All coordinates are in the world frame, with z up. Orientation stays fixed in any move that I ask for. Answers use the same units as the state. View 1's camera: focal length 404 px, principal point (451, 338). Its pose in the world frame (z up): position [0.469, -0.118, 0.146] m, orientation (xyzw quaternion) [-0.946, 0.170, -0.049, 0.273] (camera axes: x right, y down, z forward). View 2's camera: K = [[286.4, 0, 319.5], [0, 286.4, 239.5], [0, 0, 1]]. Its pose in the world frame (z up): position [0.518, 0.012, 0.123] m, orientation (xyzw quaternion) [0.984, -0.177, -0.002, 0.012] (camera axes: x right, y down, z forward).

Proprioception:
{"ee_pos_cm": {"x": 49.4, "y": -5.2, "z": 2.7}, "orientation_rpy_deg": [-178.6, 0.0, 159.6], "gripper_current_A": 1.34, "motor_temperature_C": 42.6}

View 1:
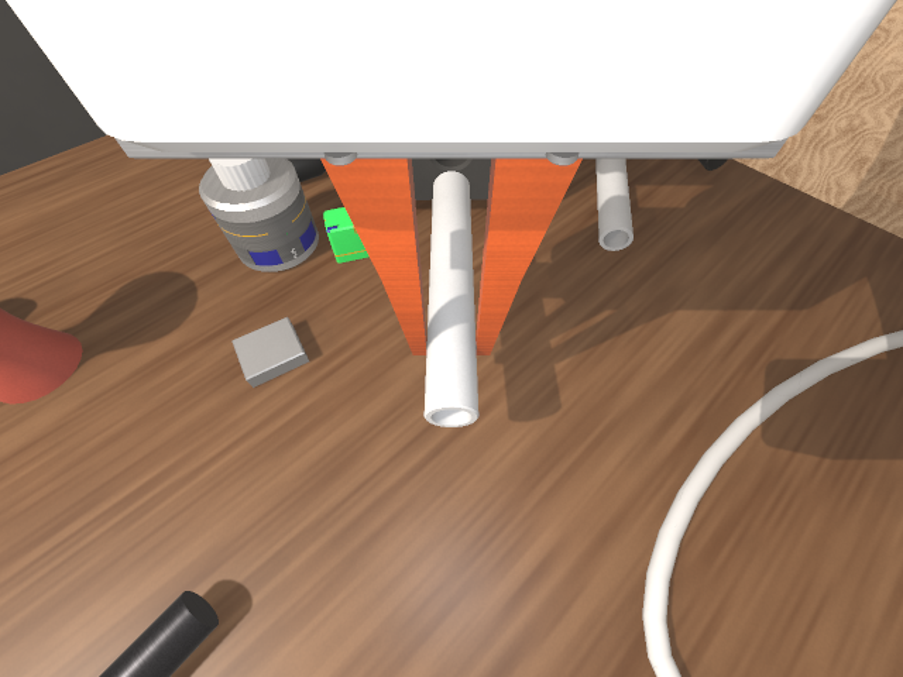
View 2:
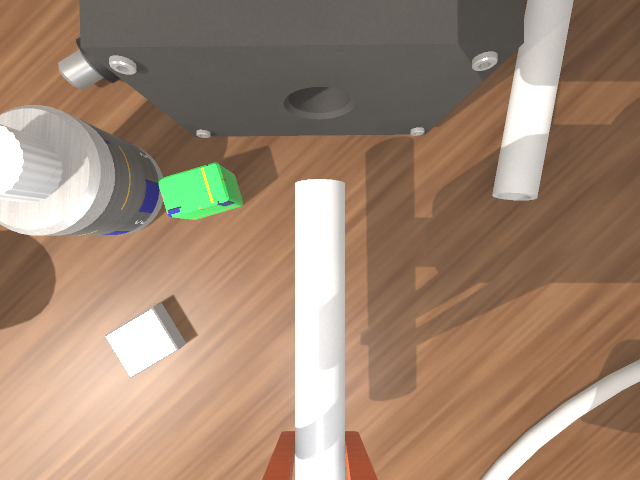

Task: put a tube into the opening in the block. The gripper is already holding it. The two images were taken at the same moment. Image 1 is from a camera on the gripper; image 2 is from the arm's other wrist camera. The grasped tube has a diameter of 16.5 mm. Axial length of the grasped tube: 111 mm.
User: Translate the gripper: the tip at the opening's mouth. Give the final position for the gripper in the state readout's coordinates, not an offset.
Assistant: {"x": 50.3, "y": -2.8, "z": 2.9}
